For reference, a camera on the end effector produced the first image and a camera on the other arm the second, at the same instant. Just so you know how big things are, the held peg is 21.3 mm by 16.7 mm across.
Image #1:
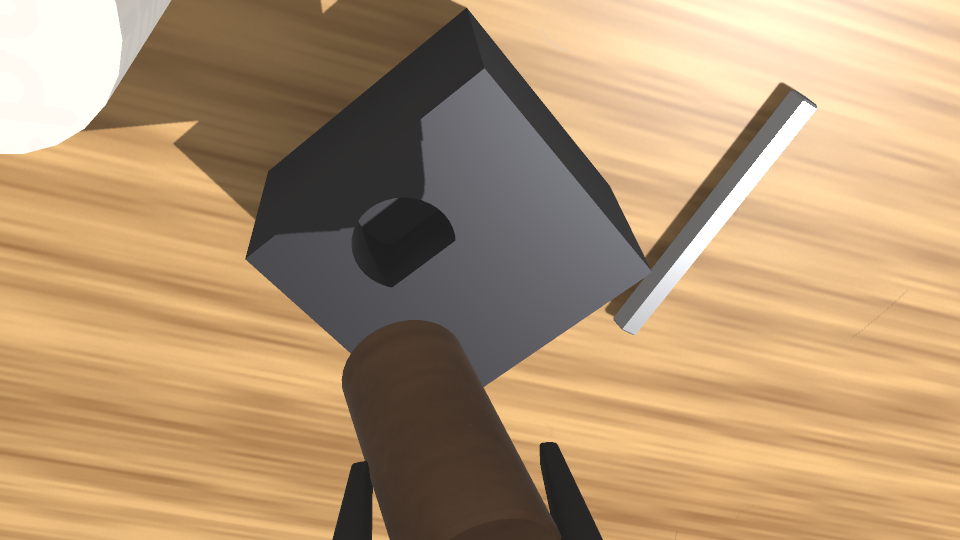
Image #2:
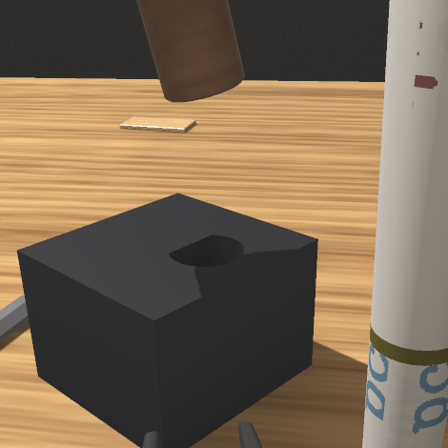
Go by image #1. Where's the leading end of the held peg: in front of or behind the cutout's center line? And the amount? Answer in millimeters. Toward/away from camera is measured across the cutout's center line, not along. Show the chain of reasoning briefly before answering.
Image #1: leading end at (403, 370), cutout at (403, 244)
Image #2: leading end at (205, 89), cutout at (206, 250)
Let g be the gap along the axis, d the offset away from image #1's camera, and s the offset to the right in image #1
s ≈ -0.9 mm
In image #1 it looks 21.3 mm out along the axis: 0.49 g + 0.87 d = 21.3
In image #2 it looks 41.2 mm out along the axis: 0.91 g + 0.41 d - 0.04 s = 41.2
Solving: g = 45.8 mm, d = -1.3 mm
Final answer: 1.3 mm in front

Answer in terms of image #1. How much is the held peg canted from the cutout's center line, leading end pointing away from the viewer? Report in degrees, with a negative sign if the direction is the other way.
0

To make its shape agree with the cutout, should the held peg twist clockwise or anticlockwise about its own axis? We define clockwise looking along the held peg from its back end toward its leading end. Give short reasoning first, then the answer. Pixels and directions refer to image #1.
Across its leading end, its midline runs from (346, 384) to (459, 357)
Matched to the cutout, that would run from (360, 407) to (446, 333)
So it's rolled about 35° clockwise
Final answer: anticlockwise

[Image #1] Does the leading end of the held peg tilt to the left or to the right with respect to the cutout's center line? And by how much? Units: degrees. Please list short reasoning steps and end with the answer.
Leading end at (403, 370)
30 mm back along its center line: (454, 493)
If it were straight, that would be at (407, 499)
The difference has a component of 47.9 px to the right
At about 7.08 px/mm, that's 47.9 / 7.08 = 6.8 mm
Its back end leans asin(6.8 / 30) = 13° that way, so its leading end points to the left
Final answer: 13° left

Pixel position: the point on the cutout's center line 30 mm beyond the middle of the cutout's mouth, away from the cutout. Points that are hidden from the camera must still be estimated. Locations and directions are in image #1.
(406, 323)

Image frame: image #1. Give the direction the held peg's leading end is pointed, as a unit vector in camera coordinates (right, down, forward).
[-0.31, -0.50, 0.81]

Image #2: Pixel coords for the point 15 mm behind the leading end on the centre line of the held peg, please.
(189, 29)

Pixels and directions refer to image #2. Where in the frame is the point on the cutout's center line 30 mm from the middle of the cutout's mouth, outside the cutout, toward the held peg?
(203, 148)

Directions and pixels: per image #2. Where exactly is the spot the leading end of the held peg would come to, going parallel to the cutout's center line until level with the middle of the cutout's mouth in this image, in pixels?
(209, 251)

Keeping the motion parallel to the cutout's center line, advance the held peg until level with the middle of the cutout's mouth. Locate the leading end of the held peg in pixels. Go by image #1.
(399, 240)

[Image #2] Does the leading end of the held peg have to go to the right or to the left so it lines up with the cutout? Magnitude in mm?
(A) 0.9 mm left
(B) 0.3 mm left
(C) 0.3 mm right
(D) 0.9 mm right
A

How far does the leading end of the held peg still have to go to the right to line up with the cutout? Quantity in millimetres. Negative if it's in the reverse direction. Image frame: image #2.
-0.9

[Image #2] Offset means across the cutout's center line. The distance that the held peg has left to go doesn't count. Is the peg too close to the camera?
Yes.
